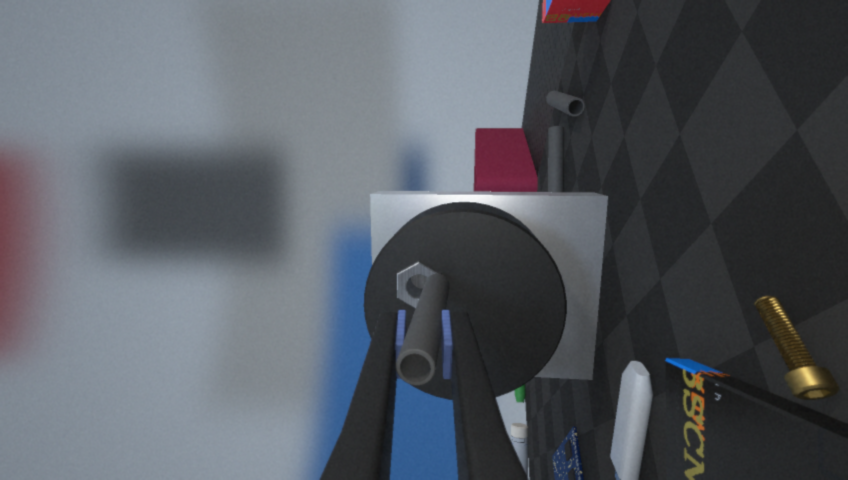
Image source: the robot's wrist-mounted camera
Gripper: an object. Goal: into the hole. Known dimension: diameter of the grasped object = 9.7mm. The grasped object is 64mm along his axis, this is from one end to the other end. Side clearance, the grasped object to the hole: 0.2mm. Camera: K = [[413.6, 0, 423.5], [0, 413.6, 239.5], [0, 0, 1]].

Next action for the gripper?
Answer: Move the object 6.8 mm left and 3.0 mm away from the camera. Then slide it straight in.
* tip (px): [437, 285]
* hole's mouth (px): [418, 286]
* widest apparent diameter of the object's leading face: 25 px
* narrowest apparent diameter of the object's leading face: 23 px
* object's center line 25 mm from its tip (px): [431, 309]
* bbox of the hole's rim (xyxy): [406, 274, 431, 298]
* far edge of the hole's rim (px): [415, 298]
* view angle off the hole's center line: 18.8 degrees
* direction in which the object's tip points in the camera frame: [0.11, -0.21, 0.97]
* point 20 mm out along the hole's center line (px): [412, 304]
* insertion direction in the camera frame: [0.10, -0.19, 0.98]
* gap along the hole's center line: 0.2 mm
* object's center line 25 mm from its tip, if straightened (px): [431, 307]
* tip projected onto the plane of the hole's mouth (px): [437, 285]
